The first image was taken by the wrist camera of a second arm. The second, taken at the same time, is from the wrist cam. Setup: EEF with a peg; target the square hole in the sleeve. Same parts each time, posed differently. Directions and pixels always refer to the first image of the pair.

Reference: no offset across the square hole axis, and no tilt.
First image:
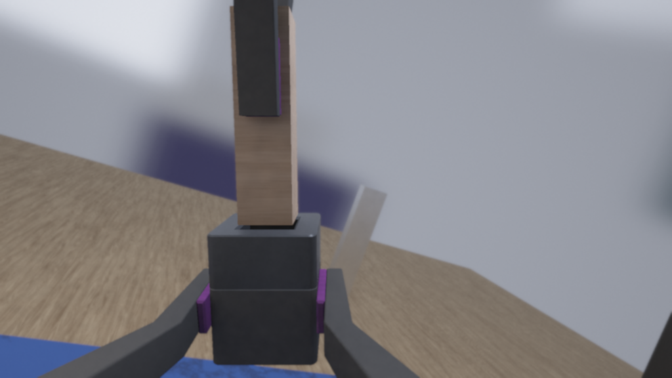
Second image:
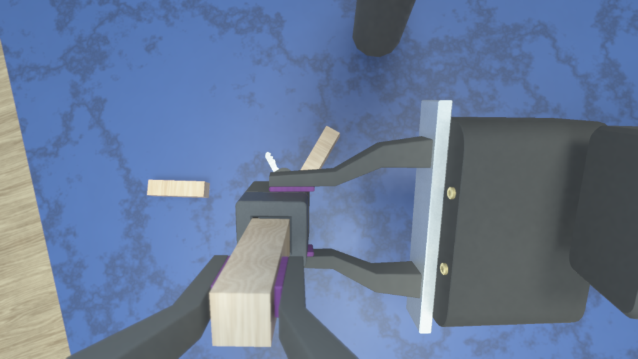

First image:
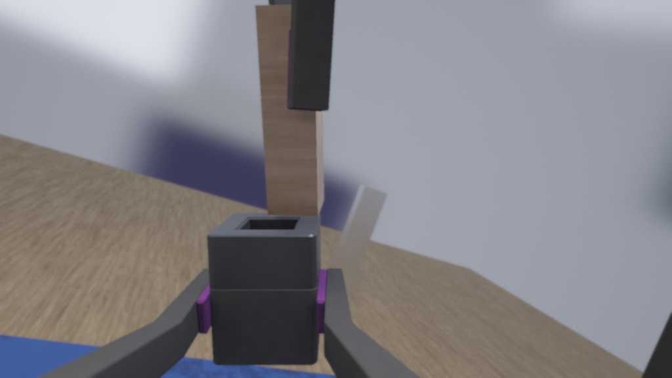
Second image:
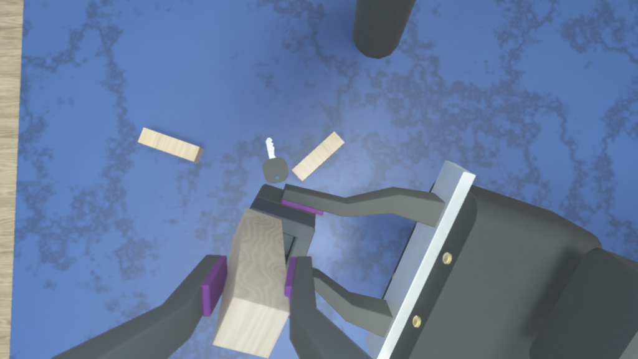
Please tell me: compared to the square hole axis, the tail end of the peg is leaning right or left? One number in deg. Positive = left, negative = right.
1.4
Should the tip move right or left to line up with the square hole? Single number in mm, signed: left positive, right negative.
8
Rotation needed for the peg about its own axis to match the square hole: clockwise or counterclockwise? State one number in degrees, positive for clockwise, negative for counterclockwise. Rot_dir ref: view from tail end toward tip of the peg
-5.0

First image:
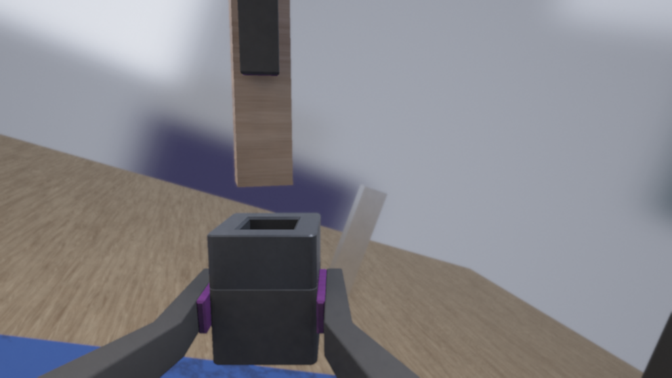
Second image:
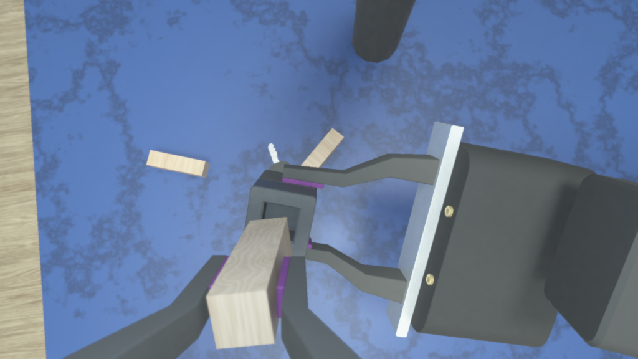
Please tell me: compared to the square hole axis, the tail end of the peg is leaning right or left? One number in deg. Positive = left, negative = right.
0.0
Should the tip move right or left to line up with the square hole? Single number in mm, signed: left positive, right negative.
-2
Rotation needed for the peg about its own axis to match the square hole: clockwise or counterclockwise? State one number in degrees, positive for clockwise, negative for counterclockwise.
17.0

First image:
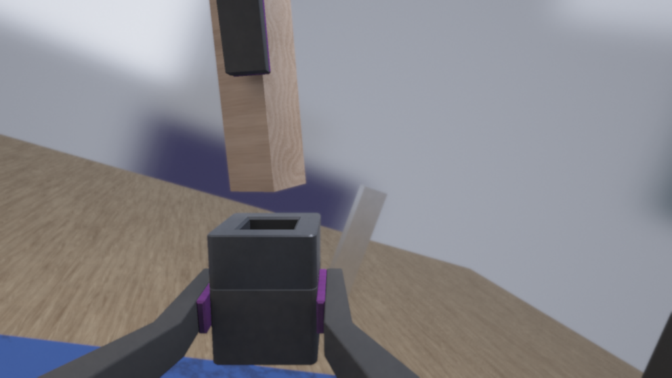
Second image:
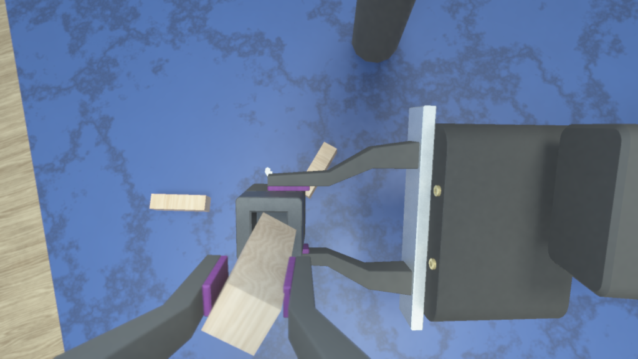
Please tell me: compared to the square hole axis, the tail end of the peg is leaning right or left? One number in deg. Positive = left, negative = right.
4.1
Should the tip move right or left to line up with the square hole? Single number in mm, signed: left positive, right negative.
0
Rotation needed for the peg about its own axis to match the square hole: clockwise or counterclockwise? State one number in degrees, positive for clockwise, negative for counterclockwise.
-28.6

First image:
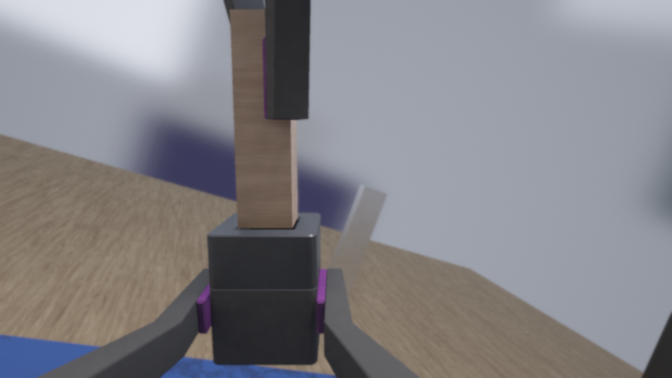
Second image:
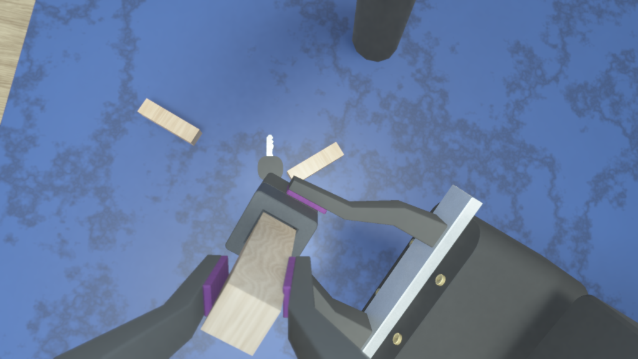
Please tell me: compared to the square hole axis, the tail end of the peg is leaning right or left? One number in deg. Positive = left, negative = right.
0.0
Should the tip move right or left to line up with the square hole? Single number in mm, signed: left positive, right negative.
0
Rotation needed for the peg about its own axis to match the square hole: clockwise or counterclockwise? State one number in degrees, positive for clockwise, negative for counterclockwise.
0.0
